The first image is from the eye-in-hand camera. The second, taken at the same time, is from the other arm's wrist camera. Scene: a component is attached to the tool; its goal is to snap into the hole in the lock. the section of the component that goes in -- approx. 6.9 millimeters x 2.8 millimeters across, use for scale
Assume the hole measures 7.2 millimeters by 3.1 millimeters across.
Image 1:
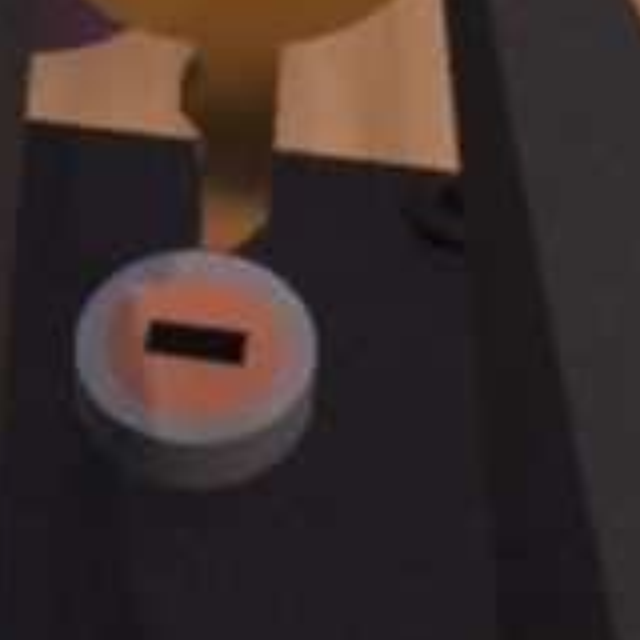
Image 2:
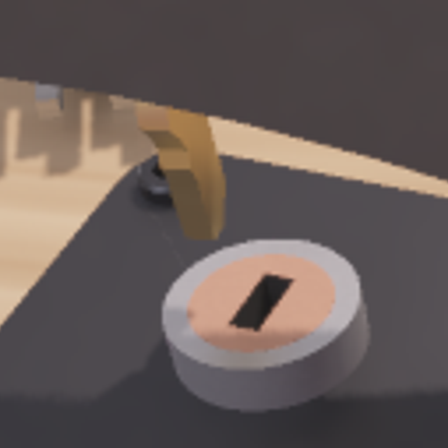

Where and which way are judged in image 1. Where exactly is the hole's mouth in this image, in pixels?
(195, 342)
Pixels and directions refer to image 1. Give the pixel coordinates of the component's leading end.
(217, 235)
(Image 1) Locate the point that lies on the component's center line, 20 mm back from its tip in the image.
(230, 21)
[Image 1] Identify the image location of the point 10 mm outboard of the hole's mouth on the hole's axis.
(198, 247)
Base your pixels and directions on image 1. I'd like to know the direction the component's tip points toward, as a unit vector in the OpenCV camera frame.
[-0.05, 0.83, 0.55]
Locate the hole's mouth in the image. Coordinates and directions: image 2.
(261, 302)
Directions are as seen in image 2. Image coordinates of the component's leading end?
(204, 232)
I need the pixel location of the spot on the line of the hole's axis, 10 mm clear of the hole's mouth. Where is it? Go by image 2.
(239, 214)
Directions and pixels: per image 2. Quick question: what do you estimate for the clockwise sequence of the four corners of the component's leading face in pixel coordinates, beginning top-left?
(193, 223), (223, 225), (215, 240), (185, 238)
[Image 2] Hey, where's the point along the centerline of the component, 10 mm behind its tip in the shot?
(177, 138)
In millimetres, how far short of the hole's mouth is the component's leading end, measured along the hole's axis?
6.4 mm
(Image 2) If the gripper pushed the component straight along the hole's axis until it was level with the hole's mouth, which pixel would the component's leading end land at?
(219, 287)
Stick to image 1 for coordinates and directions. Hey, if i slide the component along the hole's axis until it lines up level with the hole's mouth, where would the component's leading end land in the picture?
(215, 295)
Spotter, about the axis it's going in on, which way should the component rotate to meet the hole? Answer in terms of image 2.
Clockwise
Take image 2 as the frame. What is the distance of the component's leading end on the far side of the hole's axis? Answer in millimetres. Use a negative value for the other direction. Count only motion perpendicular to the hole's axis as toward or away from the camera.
3.3
